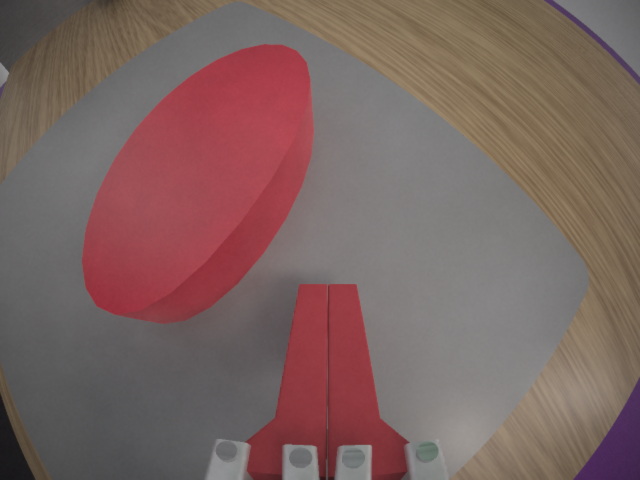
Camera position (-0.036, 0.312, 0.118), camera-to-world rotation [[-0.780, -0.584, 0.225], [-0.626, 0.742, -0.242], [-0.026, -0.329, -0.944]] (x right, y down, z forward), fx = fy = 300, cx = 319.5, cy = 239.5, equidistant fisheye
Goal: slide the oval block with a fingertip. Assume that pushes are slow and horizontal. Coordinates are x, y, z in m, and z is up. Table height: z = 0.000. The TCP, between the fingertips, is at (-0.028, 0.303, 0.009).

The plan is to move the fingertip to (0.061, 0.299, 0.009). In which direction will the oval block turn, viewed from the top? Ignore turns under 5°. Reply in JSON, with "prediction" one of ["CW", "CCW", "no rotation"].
{"prediction": "CW"}

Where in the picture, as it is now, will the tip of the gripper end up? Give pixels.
(182, 175)

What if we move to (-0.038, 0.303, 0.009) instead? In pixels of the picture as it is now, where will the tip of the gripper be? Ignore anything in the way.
(349, 324)

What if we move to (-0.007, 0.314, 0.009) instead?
(263, 295)

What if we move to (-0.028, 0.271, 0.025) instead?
(386, 227)
